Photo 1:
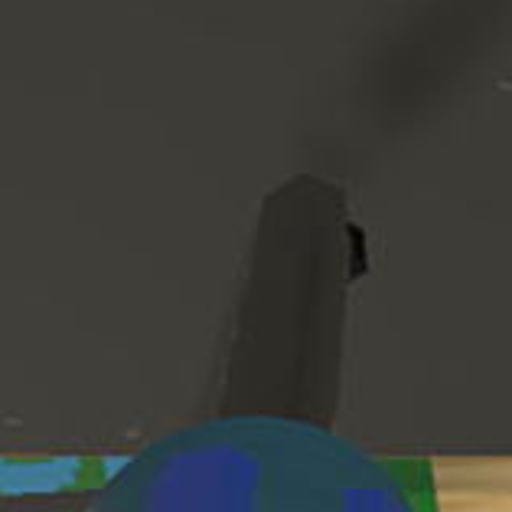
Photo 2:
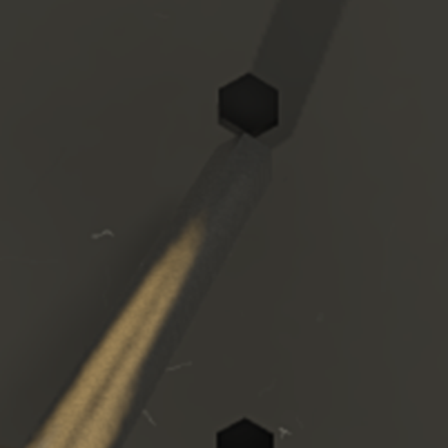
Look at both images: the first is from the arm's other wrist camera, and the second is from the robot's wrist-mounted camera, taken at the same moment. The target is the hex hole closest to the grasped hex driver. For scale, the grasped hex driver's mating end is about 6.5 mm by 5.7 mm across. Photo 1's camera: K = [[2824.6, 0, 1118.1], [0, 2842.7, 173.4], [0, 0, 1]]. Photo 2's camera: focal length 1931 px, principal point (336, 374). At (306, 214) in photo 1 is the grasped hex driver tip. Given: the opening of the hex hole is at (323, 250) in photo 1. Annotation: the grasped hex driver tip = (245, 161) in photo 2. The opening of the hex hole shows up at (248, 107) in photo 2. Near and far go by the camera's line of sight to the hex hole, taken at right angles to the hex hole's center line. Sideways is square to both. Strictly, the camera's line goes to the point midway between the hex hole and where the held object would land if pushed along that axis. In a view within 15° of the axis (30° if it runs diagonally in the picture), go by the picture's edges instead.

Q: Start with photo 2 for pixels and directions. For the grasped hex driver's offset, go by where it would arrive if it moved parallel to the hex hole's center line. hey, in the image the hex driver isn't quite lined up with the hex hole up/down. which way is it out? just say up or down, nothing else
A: down
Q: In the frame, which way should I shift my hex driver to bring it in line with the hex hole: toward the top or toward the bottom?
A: top
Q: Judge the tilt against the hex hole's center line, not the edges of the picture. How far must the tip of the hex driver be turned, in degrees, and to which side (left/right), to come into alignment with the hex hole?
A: 11 degrees, left
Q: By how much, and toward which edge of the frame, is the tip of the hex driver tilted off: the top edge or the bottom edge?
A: 13° toward the top edge
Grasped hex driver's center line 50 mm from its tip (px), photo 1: (276, 418)
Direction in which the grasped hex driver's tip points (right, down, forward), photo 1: [-0.24, -0.21, 0.95]
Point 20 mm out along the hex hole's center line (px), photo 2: (243, 131)
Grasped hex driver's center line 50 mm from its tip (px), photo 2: (113, 380)
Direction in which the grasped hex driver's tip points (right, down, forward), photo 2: [0.17, -0.45, 0.88]
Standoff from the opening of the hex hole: 4 mm
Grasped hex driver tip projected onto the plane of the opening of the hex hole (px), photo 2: (246, 155)
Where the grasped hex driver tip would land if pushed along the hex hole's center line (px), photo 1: (318, 189)
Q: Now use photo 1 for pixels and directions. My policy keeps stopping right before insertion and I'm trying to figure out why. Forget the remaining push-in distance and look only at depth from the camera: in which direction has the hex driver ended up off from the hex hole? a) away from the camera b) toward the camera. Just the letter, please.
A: b
